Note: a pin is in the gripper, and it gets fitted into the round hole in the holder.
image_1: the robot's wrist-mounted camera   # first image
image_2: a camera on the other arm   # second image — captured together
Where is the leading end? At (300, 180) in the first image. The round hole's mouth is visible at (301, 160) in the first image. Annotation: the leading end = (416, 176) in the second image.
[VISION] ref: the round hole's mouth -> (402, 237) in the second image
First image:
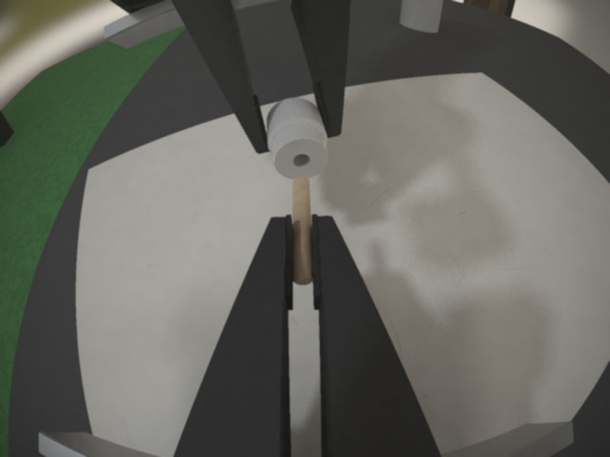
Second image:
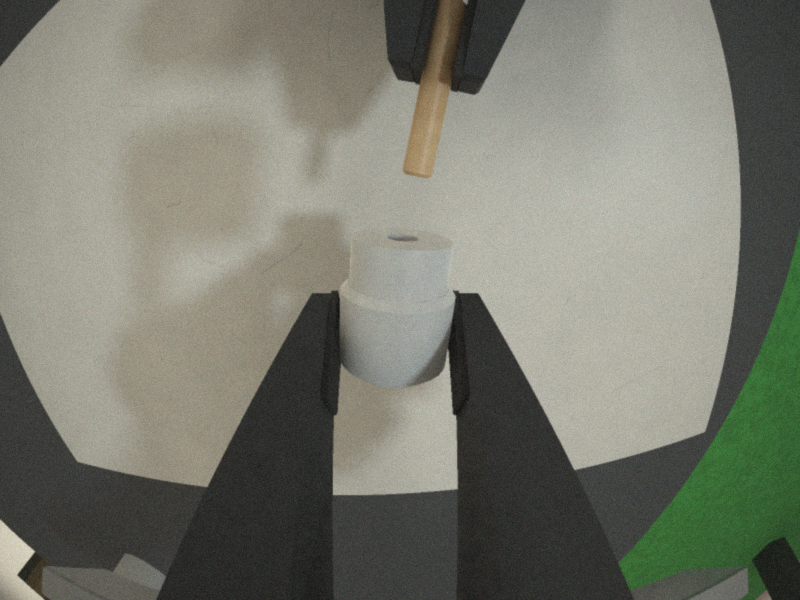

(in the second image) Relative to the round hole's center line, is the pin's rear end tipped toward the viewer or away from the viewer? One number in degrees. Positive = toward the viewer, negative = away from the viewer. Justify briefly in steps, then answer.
If it were straight, the pin would be seen about 88° from end-on
It's seen about 89° from end-on
Its rear end leans 89 - 88 = 1° away from the viewer, so its leading end points toward the viewer
So: -1

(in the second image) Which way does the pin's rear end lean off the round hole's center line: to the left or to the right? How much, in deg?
7° right
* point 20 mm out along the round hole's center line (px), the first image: (311, 210)
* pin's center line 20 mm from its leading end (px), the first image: (302, 241)
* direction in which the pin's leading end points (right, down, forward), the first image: [-0.02, -0.83, 0.56]
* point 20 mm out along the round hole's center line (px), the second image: (412, 117)
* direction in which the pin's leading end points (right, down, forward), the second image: [-0.19, 0.92, 0.33]
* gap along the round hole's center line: 10.5 mm
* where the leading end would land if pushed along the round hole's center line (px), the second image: (410, 241)
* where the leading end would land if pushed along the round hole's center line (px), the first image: (296, 156)
